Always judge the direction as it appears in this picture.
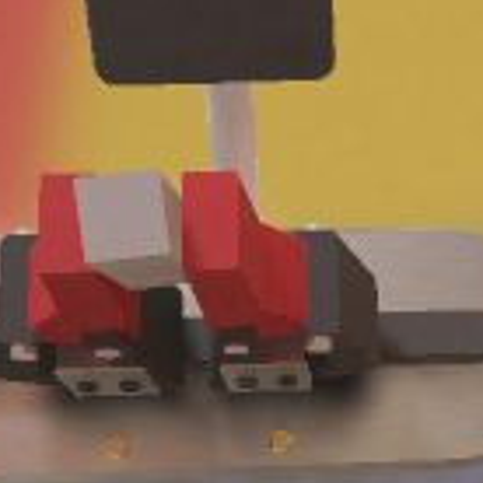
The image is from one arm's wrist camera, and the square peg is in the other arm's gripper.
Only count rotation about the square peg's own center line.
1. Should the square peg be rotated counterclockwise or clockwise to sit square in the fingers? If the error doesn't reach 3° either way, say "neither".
clockwise
